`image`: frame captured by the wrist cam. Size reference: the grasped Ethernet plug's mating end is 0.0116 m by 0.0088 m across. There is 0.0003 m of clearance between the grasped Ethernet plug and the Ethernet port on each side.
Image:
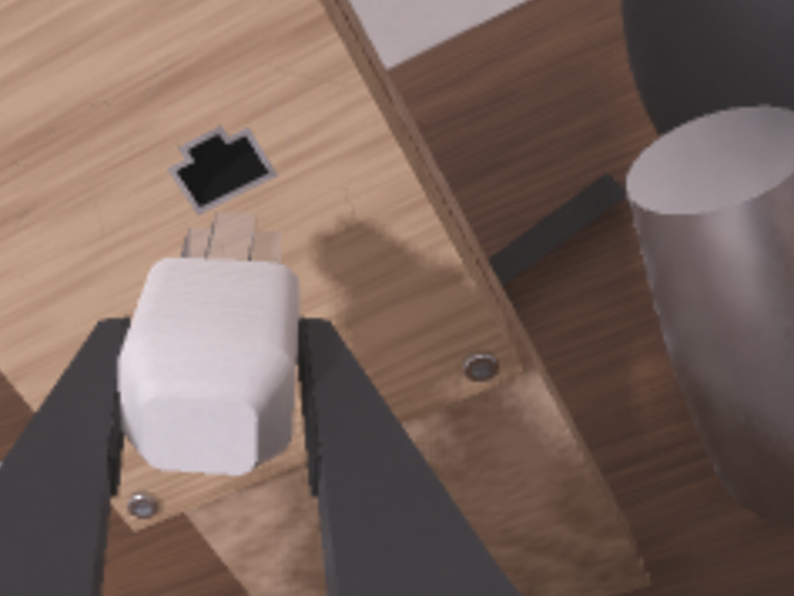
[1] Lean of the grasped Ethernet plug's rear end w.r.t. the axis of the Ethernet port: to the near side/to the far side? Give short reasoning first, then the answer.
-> If it were straight, the grasped Ethernet plug would be seen about 30° from end-on
It's seen about 26° from end-on
Its rear end leans 30 - 26 = 4° to the near side, so its leading end points to the far side
Answer: near side
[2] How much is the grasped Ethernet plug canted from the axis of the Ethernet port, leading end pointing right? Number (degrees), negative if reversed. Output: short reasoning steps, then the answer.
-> Leading end at (235, 252)
30 mm back along its center line: (209, 382)
If it were straight, that would be at (225, 402)
The difference has a component of 17.8 px left
At about 9.95 px/mm, that's 17.8 / 9.95 = 1.8 mm
Its rear end leans asin(1.8 / 30) = 3° that way, so its leading end points right
Answer: 3
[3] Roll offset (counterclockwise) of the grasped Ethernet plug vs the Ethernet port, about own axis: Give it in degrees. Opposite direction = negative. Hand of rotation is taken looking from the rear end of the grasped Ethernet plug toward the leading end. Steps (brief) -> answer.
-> Across its leading end, its midline runs from (189, 249) to (281, 254)
Matched to the Ethernet port, that would run from (195, 270) to (275, 232)
So it's rolled about 31° clockwise
Answer: -31
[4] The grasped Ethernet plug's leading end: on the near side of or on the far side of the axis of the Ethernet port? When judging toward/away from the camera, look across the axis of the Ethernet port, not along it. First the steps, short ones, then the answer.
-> Leading end at (235, 252), Ethernet port at (222, 172)
Gap along the axis ≈ 29.6 mm
Pushed straight in, it lands at (241, 152)
Its miss has a component of 21.3 px to the near side
Scale that way ≈ 6.0 px/mm
Offset = 21.3 / 6.0 = 3.6 mm
Answer: near side
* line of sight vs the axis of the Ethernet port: 26°
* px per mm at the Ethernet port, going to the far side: 5.9
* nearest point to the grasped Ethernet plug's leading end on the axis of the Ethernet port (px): (212, 274)
